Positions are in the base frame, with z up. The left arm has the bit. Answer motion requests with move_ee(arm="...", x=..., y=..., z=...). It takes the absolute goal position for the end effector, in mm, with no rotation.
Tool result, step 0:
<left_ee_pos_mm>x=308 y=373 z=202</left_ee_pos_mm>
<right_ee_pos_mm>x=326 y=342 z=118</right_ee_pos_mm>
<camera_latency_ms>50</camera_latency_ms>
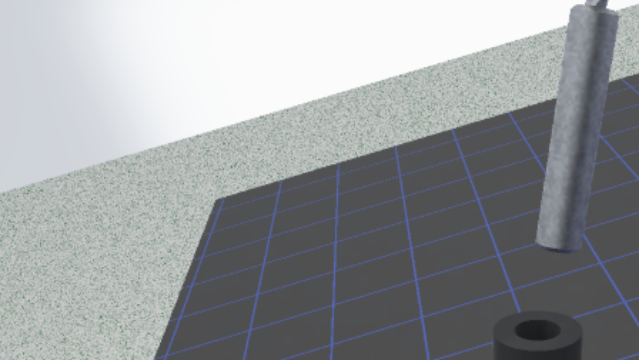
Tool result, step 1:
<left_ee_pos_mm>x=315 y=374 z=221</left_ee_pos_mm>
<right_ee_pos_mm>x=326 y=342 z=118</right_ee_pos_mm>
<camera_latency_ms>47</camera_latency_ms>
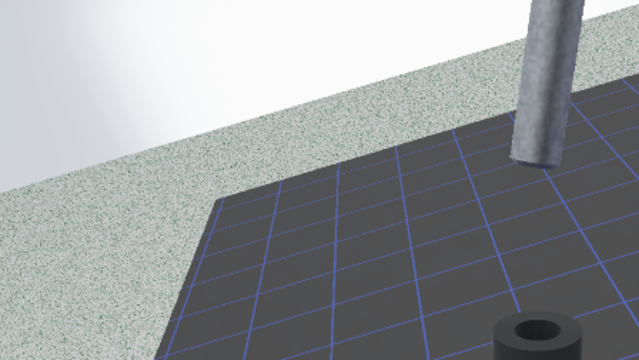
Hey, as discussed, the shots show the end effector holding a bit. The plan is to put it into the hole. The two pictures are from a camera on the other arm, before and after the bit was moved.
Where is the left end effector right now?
x=315 y=374 z=221
